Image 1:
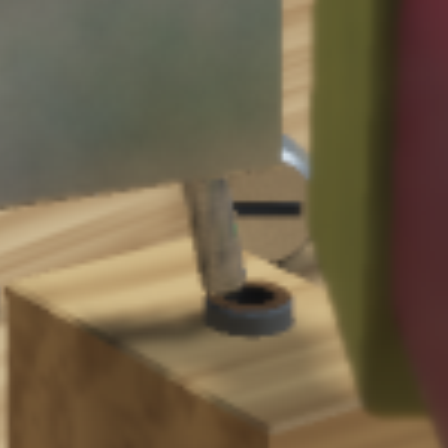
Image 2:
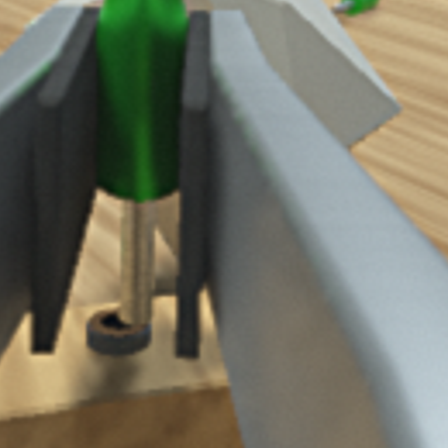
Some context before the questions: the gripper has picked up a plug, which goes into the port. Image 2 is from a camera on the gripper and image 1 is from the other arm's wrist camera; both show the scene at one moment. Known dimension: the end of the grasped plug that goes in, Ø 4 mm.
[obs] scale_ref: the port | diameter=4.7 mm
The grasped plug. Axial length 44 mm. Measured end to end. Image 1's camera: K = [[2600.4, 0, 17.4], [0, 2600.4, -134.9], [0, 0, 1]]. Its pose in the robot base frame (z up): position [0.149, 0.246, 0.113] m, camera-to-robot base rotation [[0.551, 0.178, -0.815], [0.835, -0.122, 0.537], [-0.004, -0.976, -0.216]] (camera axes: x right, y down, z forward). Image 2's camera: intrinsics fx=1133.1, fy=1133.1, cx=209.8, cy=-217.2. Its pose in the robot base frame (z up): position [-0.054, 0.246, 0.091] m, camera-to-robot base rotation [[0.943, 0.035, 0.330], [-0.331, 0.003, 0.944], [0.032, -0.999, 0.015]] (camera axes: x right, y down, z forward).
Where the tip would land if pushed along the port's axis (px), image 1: [224, 308]
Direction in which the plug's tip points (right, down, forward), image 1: [0.20, 0.94, 0.26]
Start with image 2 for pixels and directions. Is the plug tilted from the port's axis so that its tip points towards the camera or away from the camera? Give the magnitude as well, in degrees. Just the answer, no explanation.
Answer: 12° away
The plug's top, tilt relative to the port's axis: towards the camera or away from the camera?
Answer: Towards
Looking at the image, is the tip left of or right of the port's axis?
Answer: Right
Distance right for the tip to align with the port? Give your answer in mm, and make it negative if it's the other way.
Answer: -2
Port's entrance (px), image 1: [249, 295]
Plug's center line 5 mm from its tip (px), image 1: [214, 235]
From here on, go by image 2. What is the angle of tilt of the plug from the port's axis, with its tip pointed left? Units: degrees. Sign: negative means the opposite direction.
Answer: -1
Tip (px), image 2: [136, 318]
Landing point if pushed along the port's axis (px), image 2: [135, 333]
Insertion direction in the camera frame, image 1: [0.00, 0.98, 0.22]
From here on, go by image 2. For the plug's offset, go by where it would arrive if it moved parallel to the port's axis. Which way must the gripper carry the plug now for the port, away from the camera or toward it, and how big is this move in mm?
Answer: Away from the camera, 3 mm.
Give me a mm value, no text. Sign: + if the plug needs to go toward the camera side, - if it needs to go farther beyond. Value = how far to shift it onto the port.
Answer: -3
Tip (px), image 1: [225, 288]
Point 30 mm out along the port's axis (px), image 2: [127, 70]
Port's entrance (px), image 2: [119, 321]
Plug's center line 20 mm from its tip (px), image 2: [140, 161]
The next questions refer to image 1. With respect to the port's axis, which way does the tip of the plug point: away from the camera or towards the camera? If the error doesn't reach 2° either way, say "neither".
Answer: Away
